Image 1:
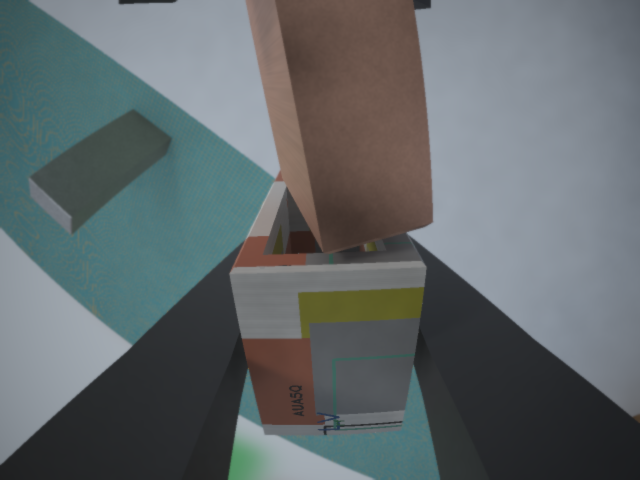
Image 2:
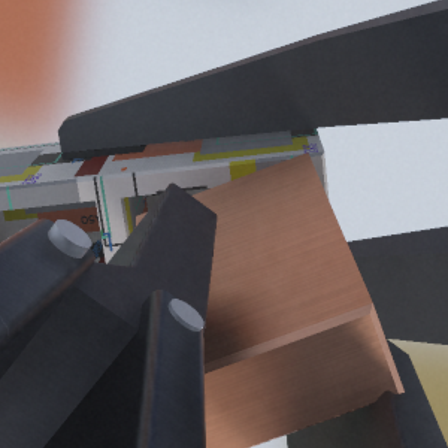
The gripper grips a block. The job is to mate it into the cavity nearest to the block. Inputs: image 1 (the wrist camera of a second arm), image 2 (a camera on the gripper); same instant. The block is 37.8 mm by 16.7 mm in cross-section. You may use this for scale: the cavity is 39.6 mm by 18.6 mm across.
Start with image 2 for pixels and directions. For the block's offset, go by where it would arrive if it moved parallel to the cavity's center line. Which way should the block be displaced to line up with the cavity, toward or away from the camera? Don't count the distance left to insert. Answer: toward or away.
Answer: away
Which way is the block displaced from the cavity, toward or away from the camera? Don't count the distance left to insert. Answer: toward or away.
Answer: toward
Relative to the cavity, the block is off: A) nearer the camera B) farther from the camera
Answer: A
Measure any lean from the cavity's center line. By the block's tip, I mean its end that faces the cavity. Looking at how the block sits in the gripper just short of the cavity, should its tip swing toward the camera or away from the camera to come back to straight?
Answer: Its tip should swing 6° away from the camera.
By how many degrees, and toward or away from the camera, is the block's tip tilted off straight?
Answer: 6 degrees, toward the camera.
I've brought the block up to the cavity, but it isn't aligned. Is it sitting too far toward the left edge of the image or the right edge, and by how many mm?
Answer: The right edge, 3.4 mm
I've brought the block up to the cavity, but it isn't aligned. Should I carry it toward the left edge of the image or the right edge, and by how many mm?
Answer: The left edge, 3.4 mm
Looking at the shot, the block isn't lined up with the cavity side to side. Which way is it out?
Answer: Right
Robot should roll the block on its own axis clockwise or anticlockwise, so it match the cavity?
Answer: clockwise
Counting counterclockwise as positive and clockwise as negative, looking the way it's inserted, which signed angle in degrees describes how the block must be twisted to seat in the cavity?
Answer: -14°
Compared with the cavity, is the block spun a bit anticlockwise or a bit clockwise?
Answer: anticlockwise
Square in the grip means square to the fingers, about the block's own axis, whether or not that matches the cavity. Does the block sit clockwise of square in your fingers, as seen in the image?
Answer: Yes
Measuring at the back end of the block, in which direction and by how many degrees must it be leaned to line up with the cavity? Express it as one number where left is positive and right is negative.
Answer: +6°
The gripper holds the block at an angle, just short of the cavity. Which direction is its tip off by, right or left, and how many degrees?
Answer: Left, 6 degrees
